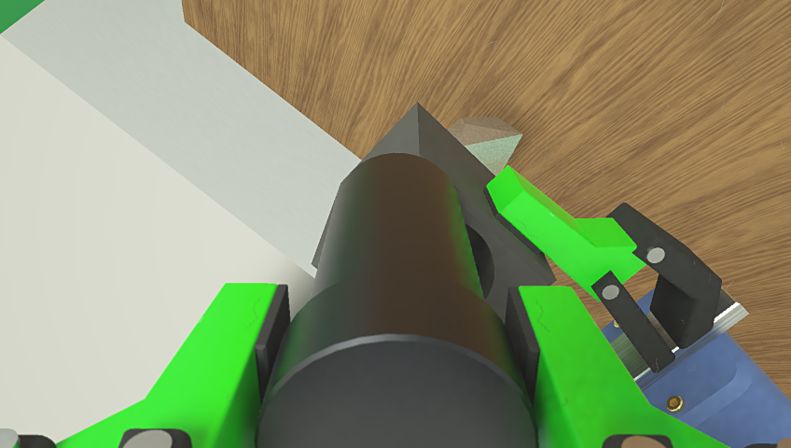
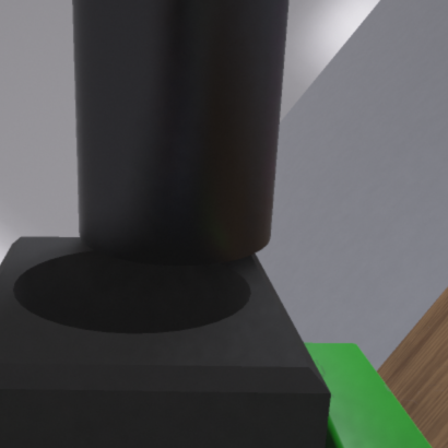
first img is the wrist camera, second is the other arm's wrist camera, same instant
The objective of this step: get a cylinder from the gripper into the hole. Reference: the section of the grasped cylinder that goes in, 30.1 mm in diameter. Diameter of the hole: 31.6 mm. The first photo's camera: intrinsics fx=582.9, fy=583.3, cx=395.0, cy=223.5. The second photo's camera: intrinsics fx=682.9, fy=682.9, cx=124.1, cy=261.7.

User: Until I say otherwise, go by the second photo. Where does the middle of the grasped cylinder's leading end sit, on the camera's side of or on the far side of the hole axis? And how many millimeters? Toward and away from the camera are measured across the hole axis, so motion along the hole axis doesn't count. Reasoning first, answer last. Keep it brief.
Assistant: The second photo: tip at [173, 231], hole at [131, 284]
The first photo: tip at [397, 213], hole at [432, 273]
Let g be the gap along the axis, d the offset away from the second photo's camera, and s the offset to the right in the second photo
s ≈ 5.9 mm
In the second photo it looks 8.5 mm out along the axis: 0.94 g + 0.35 d - 0.01 s = 8.5
In the first photo it looks -14.9 mm out along the axis: 0.45 g - 0.68 d - 0.57 s = -14.9
Solving: g = 2.2 mm, d = 18.4 mm
So: far side, 18.4 mm

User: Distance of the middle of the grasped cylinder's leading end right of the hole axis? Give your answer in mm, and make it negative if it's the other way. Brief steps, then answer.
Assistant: Tip at [173, 231], hole at [131, 284]
Gap along the axis ≈ 2.2 mm
Pushed straight in, it lands at [173, 244]
Its miss has a component of 40.3 px right
Scale that way ≈ 6.79 px/mm
Offset = 40.3 / 6.79 = 5.9 mm
So: 5.9

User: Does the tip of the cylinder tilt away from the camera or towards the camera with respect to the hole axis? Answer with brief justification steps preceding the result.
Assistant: If it were straight, the cylinder would be seen about 74° from end-on
It's seen about 71° from end-on
Its back end leans 74 - 71 = 3° towards the camera, so its tip points away from the camera
So: away

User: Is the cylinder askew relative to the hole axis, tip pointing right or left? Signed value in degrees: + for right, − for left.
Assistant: 1

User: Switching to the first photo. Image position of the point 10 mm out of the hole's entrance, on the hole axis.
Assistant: [433, 292]

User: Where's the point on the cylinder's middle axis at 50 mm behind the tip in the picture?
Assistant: [396, 334]

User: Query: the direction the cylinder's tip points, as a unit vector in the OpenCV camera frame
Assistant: [0.00, -0.41, 0.91]

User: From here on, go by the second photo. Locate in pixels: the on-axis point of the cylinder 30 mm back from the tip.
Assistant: [178, 32]

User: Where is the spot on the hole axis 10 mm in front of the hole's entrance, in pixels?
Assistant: [132, 212]

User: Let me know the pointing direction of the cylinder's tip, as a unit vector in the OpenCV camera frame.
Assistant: [0.00, 0.93, 0.36]

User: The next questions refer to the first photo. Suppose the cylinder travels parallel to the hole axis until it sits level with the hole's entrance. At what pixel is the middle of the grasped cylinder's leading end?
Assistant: [397, 209]

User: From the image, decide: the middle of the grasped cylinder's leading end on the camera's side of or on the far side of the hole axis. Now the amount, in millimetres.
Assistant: camera's side, 17.4 mm

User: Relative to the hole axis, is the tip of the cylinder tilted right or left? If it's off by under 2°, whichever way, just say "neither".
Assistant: neither

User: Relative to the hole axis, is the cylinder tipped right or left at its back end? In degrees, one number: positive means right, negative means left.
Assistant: 1
